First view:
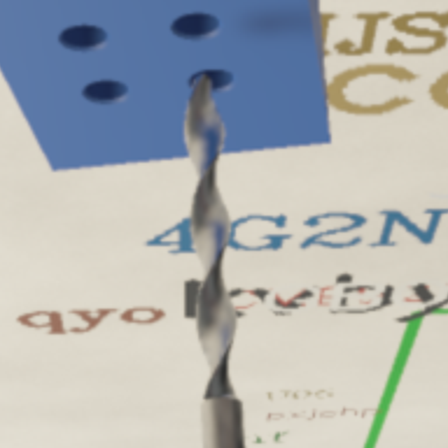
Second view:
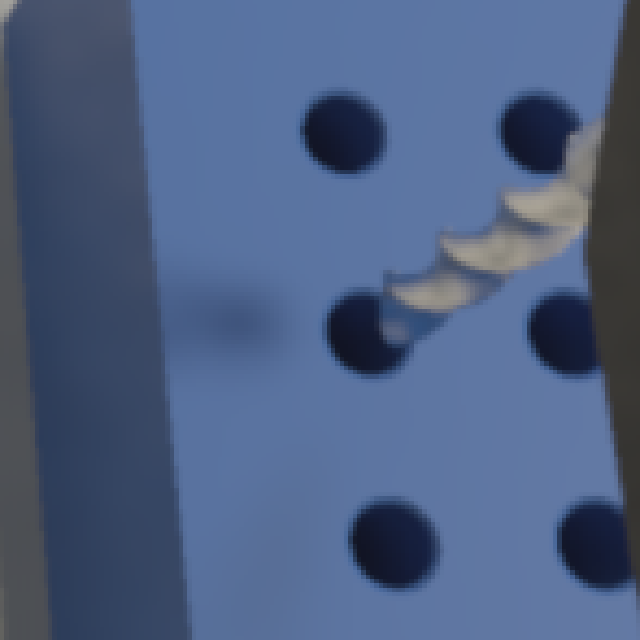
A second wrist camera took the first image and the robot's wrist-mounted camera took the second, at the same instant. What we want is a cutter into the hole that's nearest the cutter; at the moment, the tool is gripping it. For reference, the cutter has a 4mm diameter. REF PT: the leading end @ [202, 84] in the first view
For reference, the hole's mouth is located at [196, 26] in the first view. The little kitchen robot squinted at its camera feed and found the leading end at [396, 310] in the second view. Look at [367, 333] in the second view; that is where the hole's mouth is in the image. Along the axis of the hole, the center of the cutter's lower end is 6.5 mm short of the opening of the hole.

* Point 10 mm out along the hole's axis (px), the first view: [202, 115]
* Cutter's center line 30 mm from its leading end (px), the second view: [580, 185]
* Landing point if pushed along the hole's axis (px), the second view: [364, 332]
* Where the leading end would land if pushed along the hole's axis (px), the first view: [198, 27]
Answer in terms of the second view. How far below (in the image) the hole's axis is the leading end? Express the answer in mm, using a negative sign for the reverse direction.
-0.1
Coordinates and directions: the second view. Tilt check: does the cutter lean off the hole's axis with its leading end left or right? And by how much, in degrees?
0°
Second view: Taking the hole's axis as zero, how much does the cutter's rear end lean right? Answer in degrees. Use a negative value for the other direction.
0
